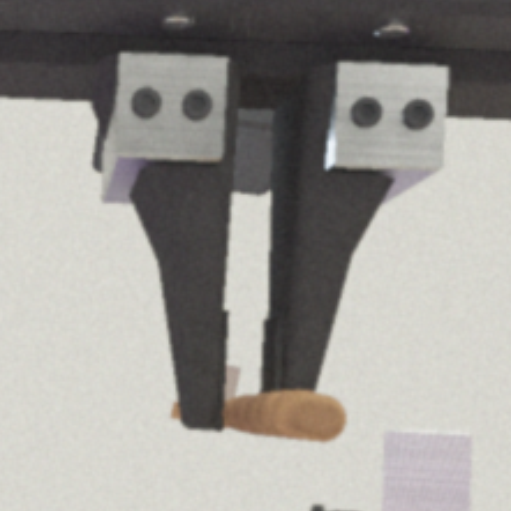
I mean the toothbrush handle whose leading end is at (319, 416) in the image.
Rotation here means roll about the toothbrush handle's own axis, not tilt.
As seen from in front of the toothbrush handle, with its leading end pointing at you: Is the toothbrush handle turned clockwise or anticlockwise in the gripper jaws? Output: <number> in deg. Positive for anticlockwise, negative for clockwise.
-8
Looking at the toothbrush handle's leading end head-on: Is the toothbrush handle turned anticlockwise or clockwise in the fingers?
clockwise
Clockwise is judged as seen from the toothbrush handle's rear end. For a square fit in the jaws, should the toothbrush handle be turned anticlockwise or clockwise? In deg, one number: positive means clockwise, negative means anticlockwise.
8
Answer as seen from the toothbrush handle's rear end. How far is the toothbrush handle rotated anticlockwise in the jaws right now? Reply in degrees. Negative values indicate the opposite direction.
8
